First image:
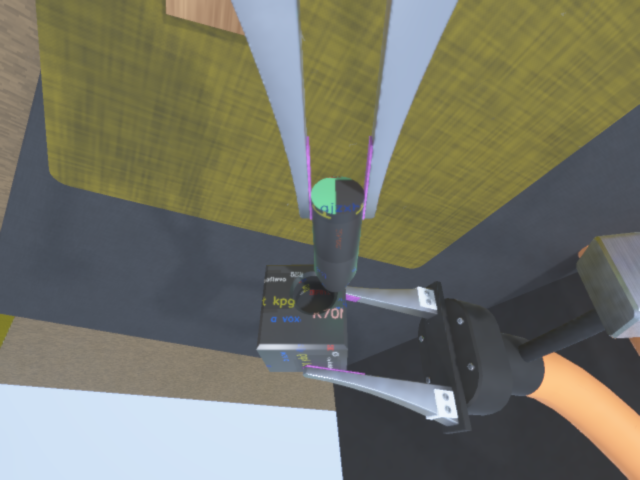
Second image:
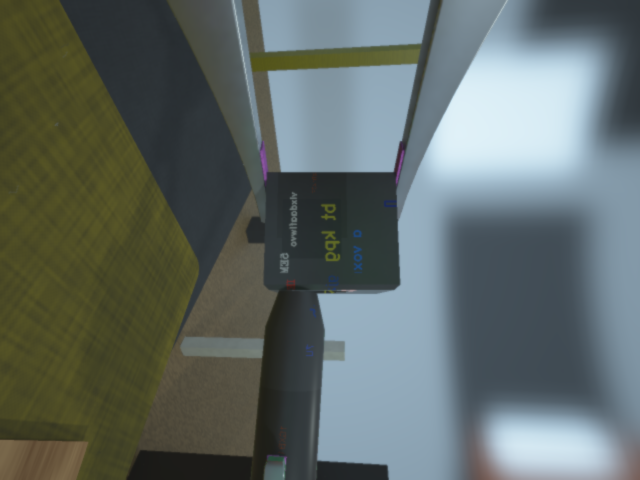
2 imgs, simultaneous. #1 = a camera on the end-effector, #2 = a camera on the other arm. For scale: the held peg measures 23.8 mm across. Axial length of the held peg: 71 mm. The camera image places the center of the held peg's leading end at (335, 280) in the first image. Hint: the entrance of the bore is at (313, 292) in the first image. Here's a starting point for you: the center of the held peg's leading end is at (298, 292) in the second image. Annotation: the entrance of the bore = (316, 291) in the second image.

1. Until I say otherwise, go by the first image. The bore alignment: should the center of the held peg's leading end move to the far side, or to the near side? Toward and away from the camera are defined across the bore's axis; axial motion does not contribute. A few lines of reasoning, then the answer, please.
The first image: leading end at (335, 280), bore at (313, 292)
The second image: leading end at (298, 292), bore at (316, 291)
Let g be the gap along the axis, d the offset away from the first image's camera, and s the offset to the right in the first image
s ≈ 13.2 mm
In the first image it looks 5.1 mm out along the axis: 0.45 g + 0.89 d - 0.06 s = 5.1
In the second image it looks 0.2 mm out along the axis: 1.0 g - 0.04 s = 0.2
Solving: g = 0.7 mm, d = 6.3 mm
Answer: near side
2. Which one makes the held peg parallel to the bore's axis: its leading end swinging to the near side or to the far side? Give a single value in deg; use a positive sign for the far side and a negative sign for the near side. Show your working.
Leading end at (335, 280)
50 mm back along its center line: (336, 226)
If it were straight, that would be at (334, 231)
The difference has a component of 5.2 px to the far side
At about 1.65 px/mm, that's 5.2 / 1.65 = 3.2 mm
Its back end leans asin(3.2 / 50) = 4° that way, so its leading end points to the near side
Answer: 4
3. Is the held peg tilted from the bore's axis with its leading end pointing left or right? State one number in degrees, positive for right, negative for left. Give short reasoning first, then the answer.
Leading end at (335, 280)
50 mm back along its center line: (336, 226)
If it were straight, that would be at (334, 231)
The difference has a component of 3.1 px right
At about 2.06 px/mm, that's 3.1 / 2.06 = 1.5 mm
Its back end leans asin(1.5 / 50) = 2° that way, so its leading end points left
Answer: -2
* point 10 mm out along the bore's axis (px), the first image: (312, 284)
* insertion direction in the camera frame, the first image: [0.04, 0.57, 0.82]
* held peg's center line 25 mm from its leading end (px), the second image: (293, 356)
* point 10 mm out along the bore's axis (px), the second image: (316, 314)
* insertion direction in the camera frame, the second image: [0.00, -0.98, 0.18]
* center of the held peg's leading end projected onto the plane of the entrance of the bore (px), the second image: (298, 290)
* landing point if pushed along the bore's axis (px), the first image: (335, 281)
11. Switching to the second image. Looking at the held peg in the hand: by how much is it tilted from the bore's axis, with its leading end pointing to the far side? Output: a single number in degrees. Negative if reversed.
1
